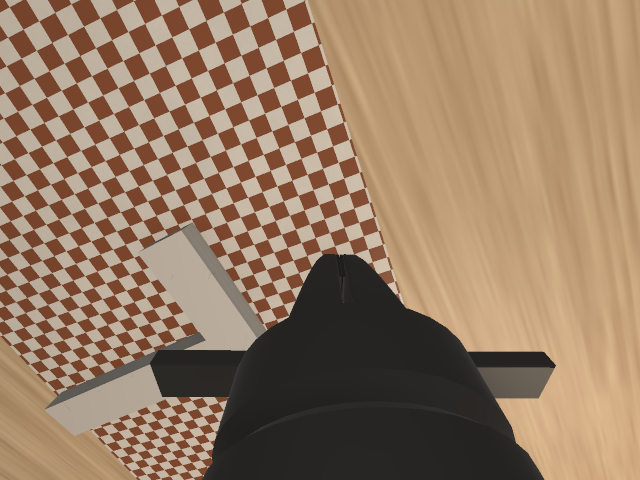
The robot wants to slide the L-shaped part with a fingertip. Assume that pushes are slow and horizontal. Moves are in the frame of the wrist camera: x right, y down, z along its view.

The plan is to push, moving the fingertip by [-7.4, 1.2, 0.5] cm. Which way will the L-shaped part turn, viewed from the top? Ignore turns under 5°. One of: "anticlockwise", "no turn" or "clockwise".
anticlockwise
